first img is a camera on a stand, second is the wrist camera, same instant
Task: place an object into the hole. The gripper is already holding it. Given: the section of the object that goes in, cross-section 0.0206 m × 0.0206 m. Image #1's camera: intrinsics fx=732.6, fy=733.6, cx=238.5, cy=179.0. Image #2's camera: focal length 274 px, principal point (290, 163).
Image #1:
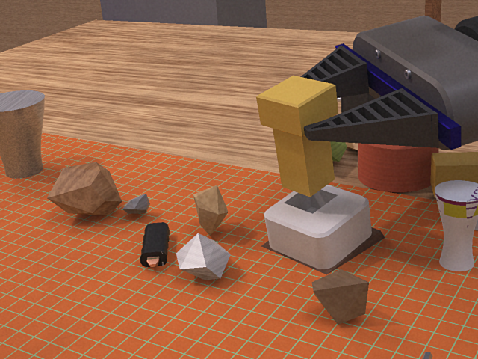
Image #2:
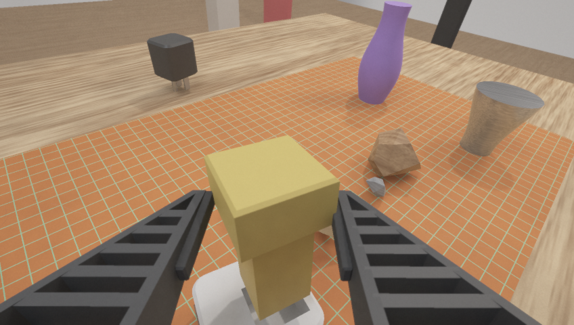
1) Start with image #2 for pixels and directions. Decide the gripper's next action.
It's lined up and straight, so push it straight in.

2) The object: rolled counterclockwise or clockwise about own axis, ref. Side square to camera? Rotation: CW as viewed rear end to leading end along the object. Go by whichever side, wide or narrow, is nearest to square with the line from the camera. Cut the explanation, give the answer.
Counterclockwise

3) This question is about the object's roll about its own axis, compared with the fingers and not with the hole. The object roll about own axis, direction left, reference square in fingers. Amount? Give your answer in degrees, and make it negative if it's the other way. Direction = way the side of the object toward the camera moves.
-28

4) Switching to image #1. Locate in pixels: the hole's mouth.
(310, 199)

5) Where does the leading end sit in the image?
(308, 183)

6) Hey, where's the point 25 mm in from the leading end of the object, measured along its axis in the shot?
(302, 143)

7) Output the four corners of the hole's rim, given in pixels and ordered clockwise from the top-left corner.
(283, 202), (308, 185), (337, 195), (312, 213)

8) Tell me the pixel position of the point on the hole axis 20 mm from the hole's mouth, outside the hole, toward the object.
(306, 167)

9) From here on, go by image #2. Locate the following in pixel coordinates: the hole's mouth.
(274, 299)

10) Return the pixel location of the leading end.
(274, 285)

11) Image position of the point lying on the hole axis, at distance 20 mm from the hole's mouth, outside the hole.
(273, 268)

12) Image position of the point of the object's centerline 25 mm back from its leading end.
(271, 241)

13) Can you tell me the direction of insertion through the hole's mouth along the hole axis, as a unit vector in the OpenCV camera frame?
[-0.01, 0.84, 0.55]

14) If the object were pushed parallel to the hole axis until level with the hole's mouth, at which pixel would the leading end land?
(274, 299)

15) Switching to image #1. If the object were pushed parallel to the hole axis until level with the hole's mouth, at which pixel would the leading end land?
(310, 199)

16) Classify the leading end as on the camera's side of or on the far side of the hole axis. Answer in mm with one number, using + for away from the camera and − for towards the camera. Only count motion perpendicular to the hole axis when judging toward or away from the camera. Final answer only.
0.0

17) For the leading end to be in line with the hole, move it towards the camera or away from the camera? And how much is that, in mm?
0.0 mm
